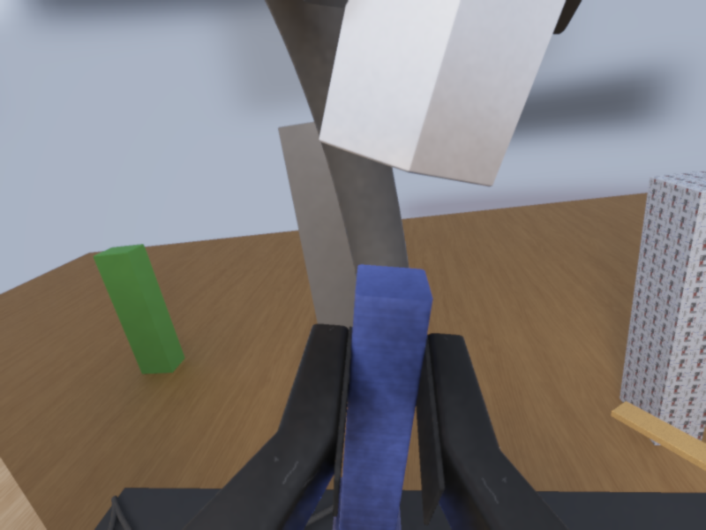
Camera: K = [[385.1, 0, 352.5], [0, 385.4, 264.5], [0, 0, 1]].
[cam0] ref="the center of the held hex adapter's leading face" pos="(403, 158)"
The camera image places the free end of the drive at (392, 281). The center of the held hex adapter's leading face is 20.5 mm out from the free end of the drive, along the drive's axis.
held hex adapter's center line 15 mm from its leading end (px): (432, 58)
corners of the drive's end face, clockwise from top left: (358, 264), (424, 269), (433, 301), (354, 295)
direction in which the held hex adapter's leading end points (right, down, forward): [-0.24, 0.89, 0.39]
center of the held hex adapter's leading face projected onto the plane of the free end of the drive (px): (391, 271)
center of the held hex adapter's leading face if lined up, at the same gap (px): (405, 162)

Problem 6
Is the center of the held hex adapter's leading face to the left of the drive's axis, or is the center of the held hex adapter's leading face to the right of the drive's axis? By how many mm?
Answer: 0 mm

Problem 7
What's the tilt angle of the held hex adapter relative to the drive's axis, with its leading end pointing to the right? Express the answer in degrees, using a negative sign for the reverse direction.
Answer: -10

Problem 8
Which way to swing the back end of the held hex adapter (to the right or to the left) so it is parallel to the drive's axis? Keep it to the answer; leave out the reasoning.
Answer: left

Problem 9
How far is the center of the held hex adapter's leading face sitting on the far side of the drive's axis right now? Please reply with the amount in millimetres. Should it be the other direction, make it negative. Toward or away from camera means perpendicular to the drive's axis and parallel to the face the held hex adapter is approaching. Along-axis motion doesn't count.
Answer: +4

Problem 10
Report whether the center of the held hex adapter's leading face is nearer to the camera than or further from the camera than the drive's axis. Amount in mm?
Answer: further, 4 mm

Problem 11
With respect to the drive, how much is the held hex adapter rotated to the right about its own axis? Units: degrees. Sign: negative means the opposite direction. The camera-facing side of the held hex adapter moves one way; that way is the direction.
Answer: -2
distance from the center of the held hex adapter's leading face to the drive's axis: 4 mm
